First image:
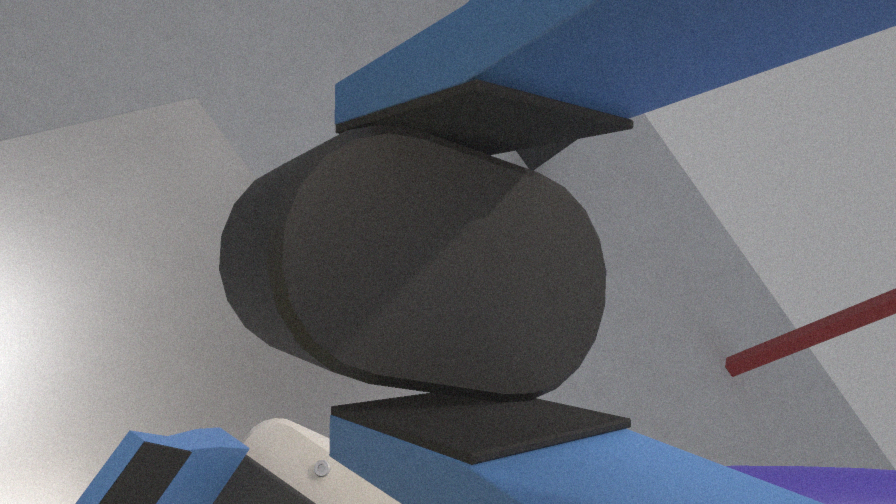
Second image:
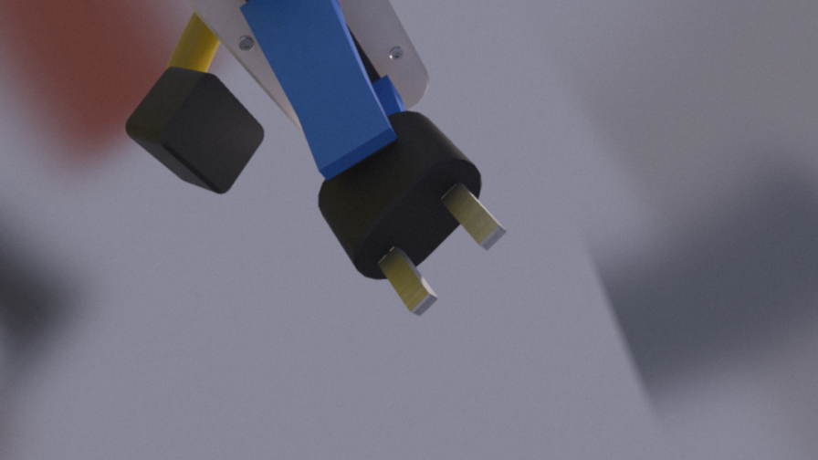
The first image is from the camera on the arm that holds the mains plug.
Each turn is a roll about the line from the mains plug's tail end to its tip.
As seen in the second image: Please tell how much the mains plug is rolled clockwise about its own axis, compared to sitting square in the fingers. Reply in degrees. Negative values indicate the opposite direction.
-11
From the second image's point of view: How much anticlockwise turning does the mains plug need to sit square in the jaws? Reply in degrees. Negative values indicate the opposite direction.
-11
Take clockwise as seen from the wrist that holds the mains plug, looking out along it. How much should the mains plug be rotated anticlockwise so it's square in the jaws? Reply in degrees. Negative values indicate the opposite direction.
11
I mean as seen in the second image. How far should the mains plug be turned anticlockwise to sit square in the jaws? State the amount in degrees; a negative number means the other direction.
-11
